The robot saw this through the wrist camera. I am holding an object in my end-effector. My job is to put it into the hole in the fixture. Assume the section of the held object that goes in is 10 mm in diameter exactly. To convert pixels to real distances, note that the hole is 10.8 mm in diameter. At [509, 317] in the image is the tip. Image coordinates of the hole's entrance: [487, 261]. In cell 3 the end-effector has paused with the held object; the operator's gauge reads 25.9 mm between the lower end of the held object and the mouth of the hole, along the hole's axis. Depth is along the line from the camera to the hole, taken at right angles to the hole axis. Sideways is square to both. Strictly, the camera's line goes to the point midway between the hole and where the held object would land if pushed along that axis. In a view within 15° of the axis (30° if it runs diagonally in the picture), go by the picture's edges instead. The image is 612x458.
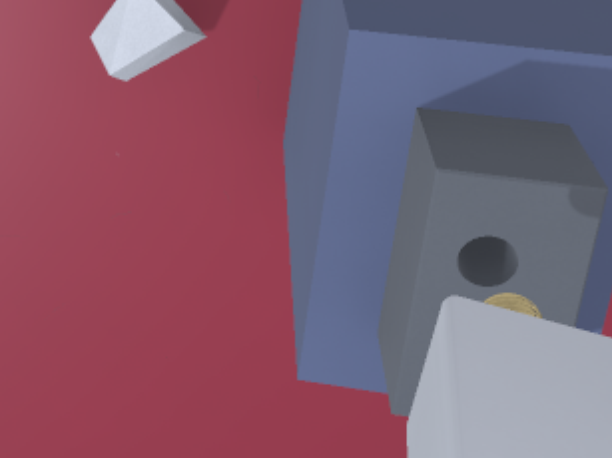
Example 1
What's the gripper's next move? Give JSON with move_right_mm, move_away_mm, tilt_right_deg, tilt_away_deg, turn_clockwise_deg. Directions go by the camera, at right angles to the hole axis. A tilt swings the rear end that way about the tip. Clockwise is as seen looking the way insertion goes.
{"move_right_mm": -0.2, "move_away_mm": 5.1, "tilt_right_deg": 7, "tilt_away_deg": 4, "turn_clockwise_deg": 0}
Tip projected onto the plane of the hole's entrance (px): [480, 238]
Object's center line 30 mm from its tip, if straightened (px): [553, 439]
